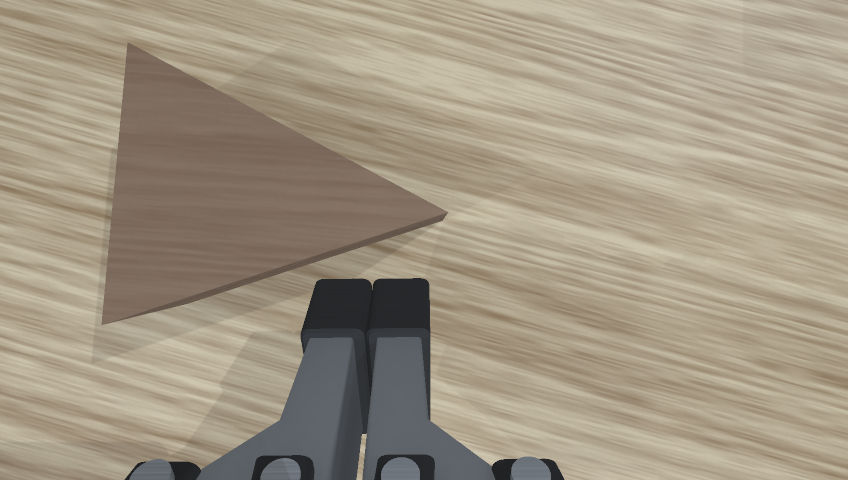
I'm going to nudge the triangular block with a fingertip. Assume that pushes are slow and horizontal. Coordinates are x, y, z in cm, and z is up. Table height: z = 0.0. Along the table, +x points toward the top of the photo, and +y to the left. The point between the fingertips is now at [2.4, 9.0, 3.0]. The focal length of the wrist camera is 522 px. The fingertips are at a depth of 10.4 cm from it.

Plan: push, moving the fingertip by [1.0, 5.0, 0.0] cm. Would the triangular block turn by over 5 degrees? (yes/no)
yes

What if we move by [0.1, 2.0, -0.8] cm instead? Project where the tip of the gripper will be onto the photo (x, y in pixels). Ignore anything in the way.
[285, 318]

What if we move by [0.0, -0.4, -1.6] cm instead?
[401, 318]

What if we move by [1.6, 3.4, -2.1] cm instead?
[243, 248]
